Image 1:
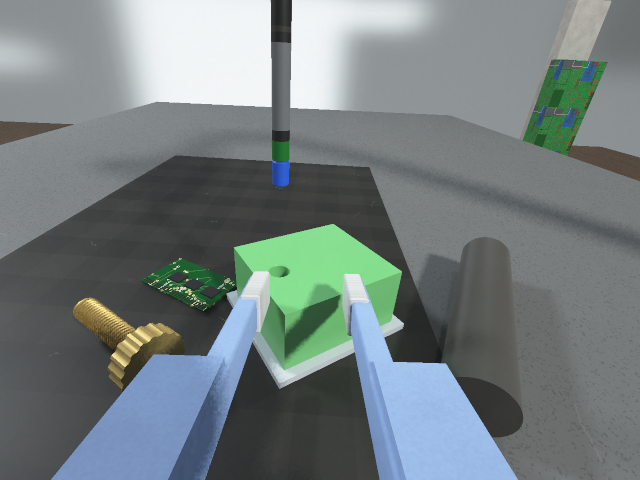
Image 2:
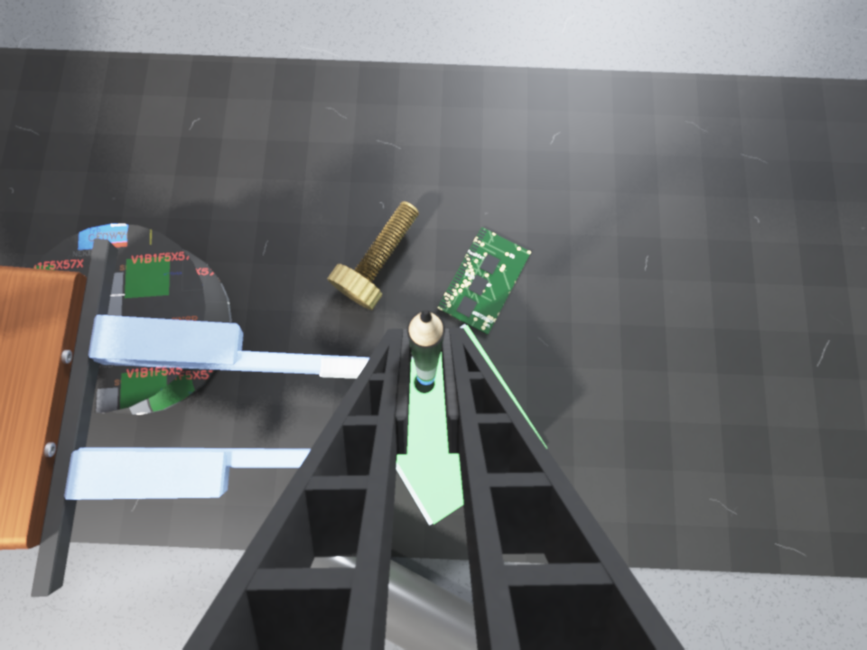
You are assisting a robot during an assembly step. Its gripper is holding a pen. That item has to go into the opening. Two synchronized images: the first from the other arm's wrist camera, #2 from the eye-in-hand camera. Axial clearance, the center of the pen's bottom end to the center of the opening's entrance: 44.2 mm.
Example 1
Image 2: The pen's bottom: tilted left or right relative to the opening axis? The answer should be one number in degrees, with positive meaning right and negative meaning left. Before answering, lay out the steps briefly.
Bottom at [426, 375]
50 mm back along its center line: [426, 359]
If it were straight, that would be at [426, 359]
The difference has a component of 0.1 px right
At about 3.54 px/mm, that's 0.1 / 3.54 = 0.0 mm
Its back end leans asin(0.0 / 50) = 0° that way
Answer: 0
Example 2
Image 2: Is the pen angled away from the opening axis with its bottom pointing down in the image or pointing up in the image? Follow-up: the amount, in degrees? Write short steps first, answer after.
Bottom at [426, 375]
50 mm back along its center line: [426, 359]
If it were straight, that would be at [426, 359]
The difference has a component of 0.0 px down in the image
At about 3.52 px/mm, that's 0.0 / 3.52 = 0.0 mm
Its back end leans asin(0.0 / 50) = 0° that way
Answer: 0°
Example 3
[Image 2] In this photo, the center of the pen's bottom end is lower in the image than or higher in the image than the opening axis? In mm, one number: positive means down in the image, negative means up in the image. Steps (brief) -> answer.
Bottom at [426, 375], opening at [424, 382]
Gap along the axis ≈ 44.2 mm
Pushed straight in, it lands at [426, 383]
Its miss has a component of 0.9 px down in the image
Scale that way ≈ 2.15 px/mm
Offset = 0.9 / 2.15 = 0.4 mm
Answer: 0.4
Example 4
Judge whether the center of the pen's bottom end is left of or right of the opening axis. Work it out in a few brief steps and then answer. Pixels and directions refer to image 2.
Bottom at [426, 375], opening at [424, 382]
Gap along the axis ≈ 44.2 mm
Pushed straight in, it lands at [426, 383]
Its miss has a component of 2.1 px right
Scale that way ≈ 2.14 px/mm
Offset = 2.1 / 2.14 = 1.0 mm
Answer: Right
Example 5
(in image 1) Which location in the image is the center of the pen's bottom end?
[280, 185]
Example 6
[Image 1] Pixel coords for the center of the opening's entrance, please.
[279, 270]
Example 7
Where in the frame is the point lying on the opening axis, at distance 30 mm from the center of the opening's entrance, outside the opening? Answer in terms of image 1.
[279, 215]
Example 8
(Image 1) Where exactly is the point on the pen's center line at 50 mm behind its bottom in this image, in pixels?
[281, 52]
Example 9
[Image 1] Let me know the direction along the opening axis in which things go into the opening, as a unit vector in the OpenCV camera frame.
[-0.05, 0.88, 0.48]
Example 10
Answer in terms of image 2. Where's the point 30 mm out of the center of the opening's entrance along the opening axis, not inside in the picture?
[424, 377]
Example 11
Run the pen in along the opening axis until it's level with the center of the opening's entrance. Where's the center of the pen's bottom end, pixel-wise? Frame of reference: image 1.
[280, 269]
